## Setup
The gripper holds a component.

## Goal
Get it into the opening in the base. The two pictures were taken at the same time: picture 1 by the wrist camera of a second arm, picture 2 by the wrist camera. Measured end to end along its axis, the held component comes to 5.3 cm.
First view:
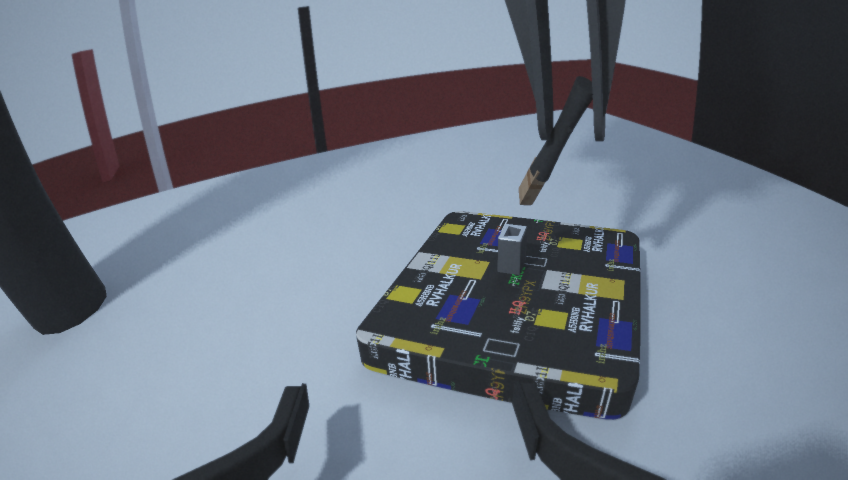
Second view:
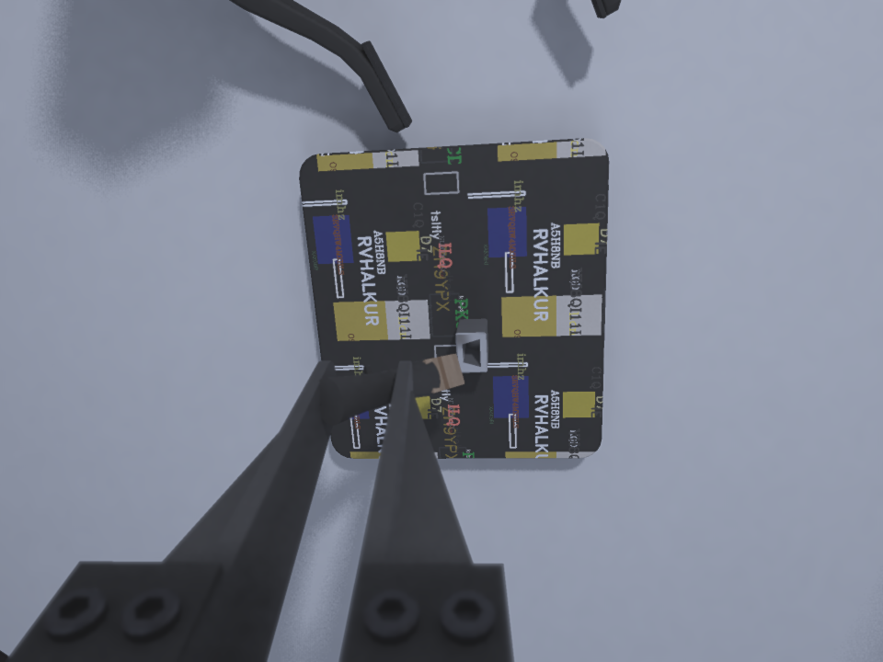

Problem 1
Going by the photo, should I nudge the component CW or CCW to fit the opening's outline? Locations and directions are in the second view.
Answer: Nudge it 19° CW.

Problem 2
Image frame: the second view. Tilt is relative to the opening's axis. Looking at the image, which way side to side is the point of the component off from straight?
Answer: Right

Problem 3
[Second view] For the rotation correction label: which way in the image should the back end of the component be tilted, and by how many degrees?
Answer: Right, 27°

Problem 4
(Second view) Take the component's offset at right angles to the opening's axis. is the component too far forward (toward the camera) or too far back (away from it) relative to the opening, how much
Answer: too far back, 1 mm

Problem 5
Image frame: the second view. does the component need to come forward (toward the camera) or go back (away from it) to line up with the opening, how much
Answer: forward, 1 mm

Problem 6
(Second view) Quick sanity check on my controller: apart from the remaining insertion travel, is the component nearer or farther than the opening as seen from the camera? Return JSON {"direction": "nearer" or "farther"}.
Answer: {"direction": "farther"}

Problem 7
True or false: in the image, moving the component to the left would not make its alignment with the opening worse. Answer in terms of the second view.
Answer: False

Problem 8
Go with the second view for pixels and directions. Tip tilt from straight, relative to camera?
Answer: 8° away from the camera.

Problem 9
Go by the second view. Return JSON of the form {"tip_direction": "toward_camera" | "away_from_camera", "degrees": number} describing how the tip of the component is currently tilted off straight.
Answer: {"tip_direction": "away_from_camera", "degrees": 8}

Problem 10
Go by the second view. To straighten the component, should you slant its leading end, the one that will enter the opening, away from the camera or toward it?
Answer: toward
